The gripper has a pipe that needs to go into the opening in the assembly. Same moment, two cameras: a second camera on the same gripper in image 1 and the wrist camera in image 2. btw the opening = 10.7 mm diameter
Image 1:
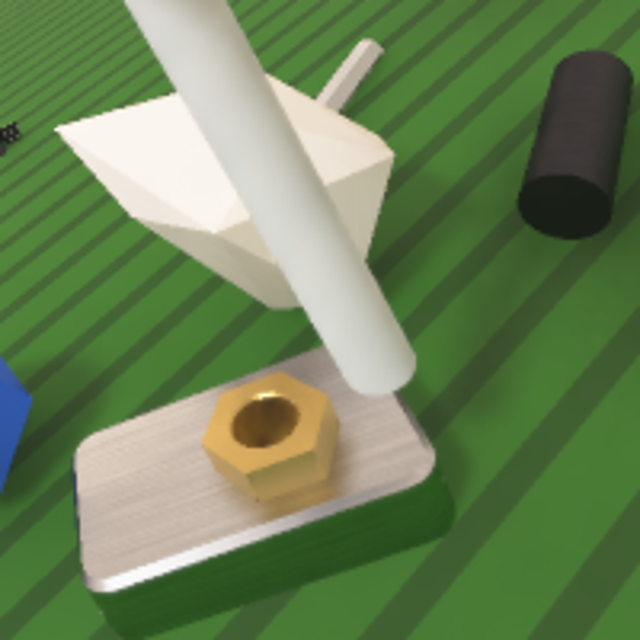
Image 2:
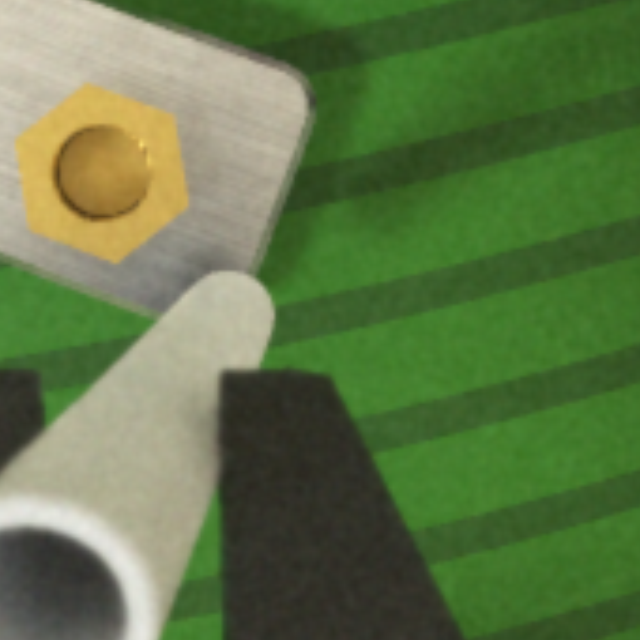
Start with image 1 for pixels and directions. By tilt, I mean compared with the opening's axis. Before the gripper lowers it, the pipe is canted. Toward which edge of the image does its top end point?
Left

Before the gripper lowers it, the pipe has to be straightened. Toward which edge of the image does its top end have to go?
Right

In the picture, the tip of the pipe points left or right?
right

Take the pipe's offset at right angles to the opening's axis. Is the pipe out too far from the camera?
No

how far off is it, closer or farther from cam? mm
closer, 9 mm

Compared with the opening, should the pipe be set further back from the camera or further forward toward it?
Further back

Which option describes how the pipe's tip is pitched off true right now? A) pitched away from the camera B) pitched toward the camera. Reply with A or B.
A

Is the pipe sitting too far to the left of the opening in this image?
No

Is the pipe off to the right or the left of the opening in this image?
The right

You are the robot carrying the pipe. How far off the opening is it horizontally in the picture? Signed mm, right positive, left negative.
+19 mm
